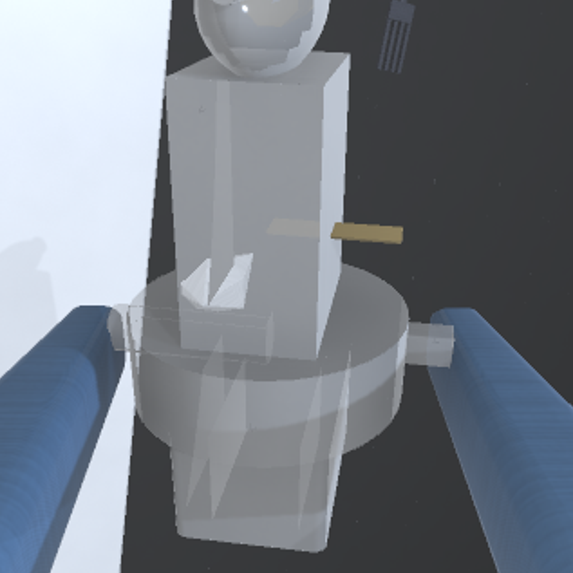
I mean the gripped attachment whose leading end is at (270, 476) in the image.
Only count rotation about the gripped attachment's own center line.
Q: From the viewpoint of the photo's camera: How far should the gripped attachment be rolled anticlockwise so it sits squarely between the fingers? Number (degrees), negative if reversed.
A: 10

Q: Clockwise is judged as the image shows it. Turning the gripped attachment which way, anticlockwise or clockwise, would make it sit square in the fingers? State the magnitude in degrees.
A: Anticlockwise, 10°

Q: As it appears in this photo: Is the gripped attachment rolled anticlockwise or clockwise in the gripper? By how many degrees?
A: Clockwise, 10°
